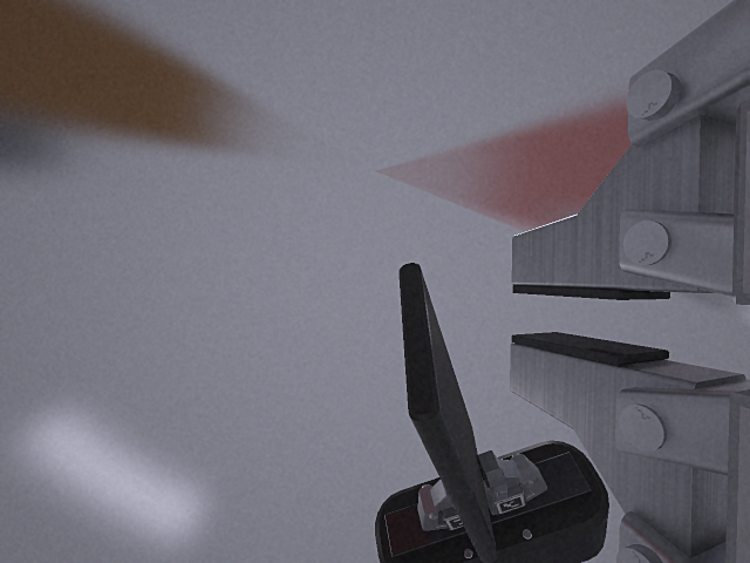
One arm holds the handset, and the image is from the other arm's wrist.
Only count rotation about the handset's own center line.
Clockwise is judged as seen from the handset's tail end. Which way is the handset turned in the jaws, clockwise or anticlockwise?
anticlockwise
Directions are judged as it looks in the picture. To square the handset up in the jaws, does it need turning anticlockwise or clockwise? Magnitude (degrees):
10 deg anticlockwise
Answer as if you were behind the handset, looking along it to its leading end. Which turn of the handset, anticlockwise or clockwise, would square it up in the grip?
clockwise
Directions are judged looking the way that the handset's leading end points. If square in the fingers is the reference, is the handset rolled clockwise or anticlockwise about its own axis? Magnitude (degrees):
10 deg anticlockwise
